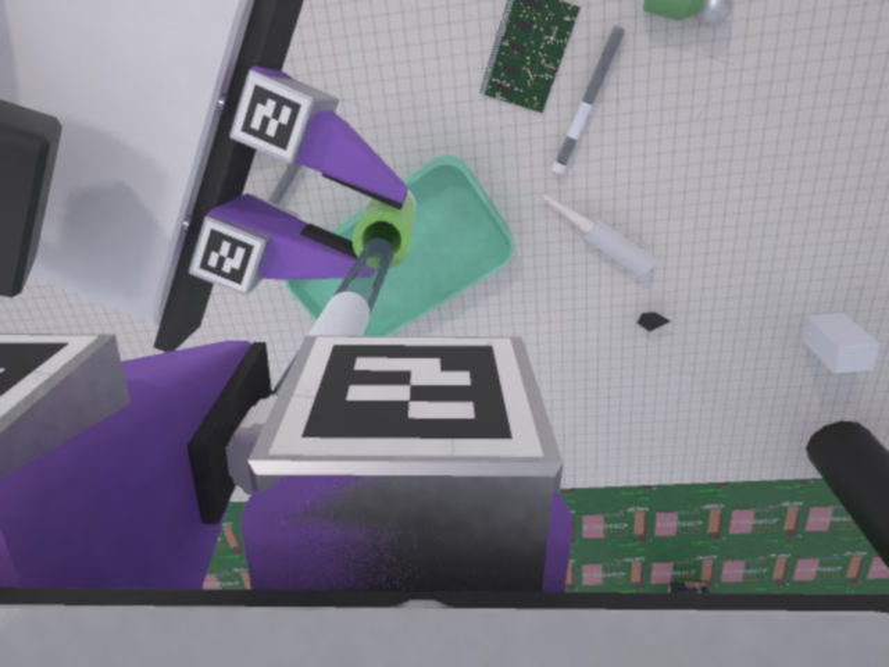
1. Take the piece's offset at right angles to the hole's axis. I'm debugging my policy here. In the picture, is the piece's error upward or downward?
Downward
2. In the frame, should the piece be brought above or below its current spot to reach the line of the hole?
Above
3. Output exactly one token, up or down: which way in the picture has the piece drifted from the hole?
down
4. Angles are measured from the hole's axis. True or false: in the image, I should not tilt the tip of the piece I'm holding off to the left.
False
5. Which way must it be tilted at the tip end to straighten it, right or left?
left
